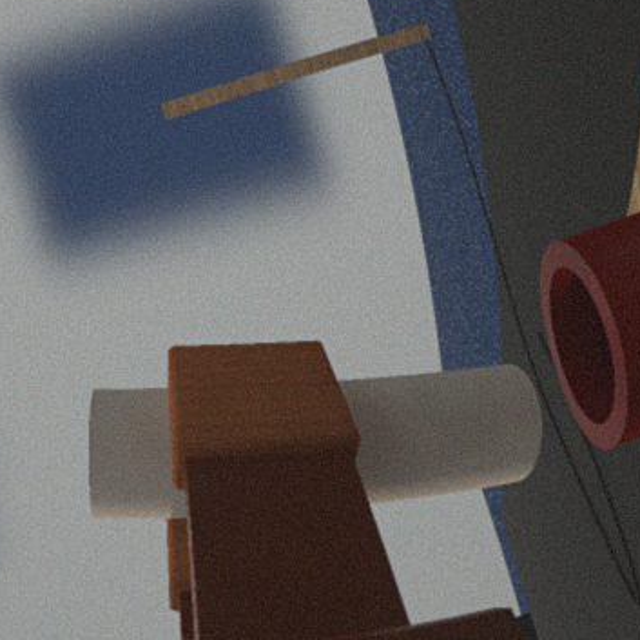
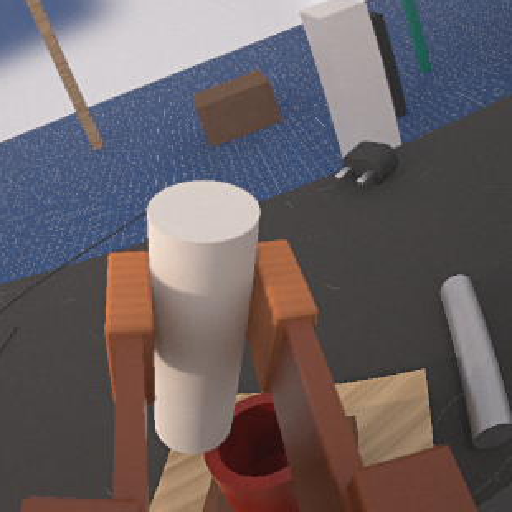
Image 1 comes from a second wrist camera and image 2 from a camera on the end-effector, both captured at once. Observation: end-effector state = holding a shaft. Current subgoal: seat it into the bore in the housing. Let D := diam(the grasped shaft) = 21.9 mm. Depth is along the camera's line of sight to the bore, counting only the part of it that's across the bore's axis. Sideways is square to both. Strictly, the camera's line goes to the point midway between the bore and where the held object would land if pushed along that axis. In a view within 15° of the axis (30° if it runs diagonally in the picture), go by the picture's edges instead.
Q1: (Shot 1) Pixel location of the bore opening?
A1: [580, 346]

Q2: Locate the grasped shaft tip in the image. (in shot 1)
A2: [510, 423]

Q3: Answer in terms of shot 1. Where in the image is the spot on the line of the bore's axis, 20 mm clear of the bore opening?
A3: [472, 382]

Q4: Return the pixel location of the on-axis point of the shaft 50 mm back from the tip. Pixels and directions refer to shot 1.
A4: [246, 450]

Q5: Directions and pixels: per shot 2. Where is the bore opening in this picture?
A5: [262, 438]

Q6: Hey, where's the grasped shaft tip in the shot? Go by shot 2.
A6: [193, 422]

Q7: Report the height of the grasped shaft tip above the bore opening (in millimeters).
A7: 12.1 mm

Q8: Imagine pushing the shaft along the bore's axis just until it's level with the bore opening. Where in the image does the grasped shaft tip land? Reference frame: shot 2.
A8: [205, 443]

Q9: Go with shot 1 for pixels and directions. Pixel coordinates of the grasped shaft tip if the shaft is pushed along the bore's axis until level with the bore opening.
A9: [568, 403]

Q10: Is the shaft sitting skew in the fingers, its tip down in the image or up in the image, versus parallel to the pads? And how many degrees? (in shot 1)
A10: 0 degrees

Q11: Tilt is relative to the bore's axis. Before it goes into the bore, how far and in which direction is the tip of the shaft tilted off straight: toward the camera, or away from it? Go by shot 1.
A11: 19° away from the camera

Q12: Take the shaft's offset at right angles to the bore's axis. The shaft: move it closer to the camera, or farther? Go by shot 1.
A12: Closer

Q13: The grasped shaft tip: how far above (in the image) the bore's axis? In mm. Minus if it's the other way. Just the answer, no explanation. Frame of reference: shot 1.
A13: -9.0

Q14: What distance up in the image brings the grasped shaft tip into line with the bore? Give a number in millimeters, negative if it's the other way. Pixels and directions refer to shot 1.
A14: 9.0

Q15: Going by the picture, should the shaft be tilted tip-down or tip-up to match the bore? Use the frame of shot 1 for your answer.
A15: tip-up

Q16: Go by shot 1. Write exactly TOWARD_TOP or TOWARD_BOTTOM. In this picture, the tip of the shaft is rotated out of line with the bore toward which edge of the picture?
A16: TOWARD_BOTTOM
